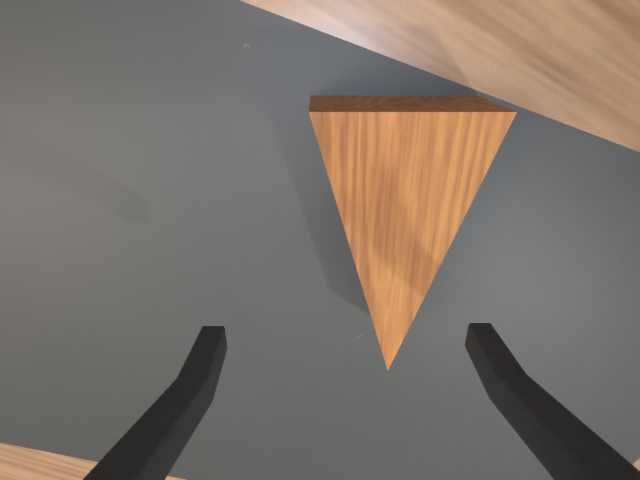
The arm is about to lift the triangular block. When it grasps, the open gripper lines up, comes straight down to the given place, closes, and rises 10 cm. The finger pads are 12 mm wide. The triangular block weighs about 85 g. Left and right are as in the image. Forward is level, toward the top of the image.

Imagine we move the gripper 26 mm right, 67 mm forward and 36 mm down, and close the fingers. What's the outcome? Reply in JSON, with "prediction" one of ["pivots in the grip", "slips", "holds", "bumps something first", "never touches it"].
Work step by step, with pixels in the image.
Open fingertips: [295, 136] and [532, 134]
Their height above the table: 18 mm
Way in: clear.
The fingers overlap it by 19 mm from their tips.
Width at the pads: 63 mm
Once gripped, the pads press on it about 15° from head-on.
Weight: about 85 g
Center of mass: [394, 198], 26 mm horizontally from the middle of where it's gripped
The pads can hold that.
Answer: {"prediction": "holds"}
